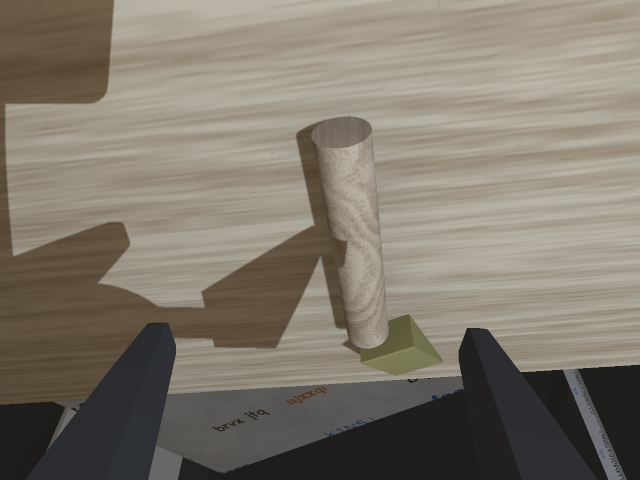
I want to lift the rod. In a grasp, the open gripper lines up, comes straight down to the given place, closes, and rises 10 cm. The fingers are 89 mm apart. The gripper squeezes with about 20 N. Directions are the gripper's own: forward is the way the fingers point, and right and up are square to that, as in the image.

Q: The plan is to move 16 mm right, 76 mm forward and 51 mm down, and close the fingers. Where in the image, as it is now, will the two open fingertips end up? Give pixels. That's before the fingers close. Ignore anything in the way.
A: [261, 269] and [439, 273]

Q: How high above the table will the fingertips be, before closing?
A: 28 mm

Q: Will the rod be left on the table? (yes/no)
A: yes

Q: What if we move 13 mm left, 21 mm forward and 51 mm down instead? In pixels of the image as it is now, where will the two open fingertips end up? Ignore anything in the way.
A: [177, 366] and [393, 369]

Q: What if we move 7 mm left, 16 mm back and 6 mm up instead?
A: [128, 368] and [454, 373]

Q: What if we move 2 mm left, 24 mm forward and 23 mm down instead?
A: [194, 317] and [430, 321]

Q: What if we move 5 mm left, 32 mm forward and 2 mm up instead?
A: [178, 257] and [430, 262]

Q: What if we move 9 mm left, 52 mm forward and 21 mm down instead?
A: [189, 261] and [403, 265]

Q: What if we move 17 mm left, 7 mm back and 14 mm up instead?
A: [94, 325] and [417, 331]

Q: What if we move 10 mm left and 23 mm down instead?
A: [155, 374] and [417, 379]
